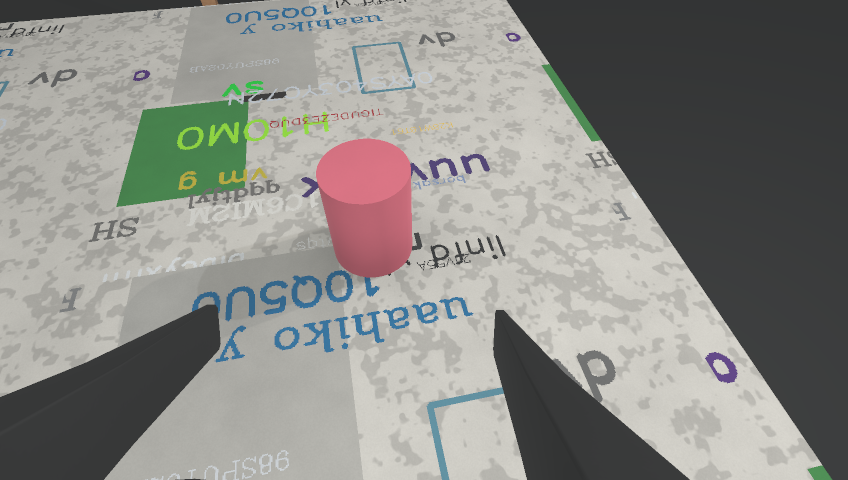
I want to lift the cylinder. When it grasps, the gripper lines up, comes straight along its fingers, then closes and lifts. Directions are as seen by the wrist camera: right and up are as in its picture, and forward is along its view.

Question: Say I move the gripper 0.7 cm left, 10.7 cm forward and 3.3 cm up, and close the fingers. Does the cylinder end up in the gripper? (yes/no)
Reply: yes
